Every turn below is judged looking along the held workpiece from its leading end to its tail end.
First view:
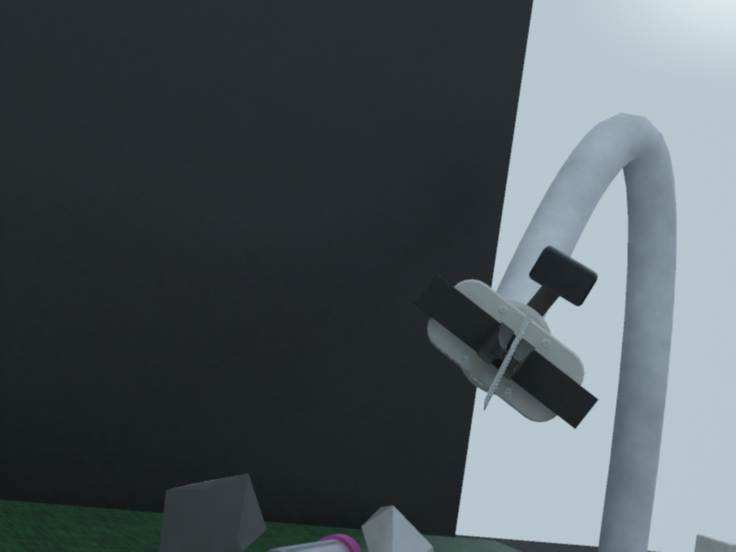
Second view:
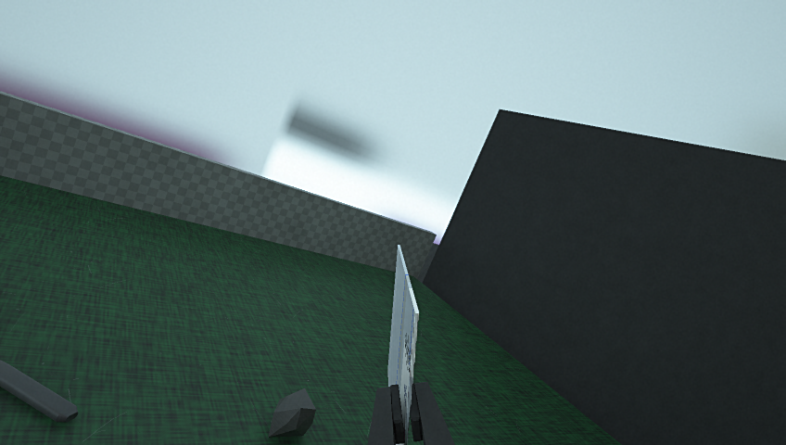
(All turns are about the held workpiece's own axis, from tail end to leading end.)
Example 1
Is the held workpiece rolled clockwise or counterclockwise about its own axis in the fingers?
counterclockwise
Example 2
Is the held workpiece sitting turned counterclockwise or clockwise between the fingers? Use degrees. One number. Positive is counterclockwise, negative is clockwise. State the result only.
11
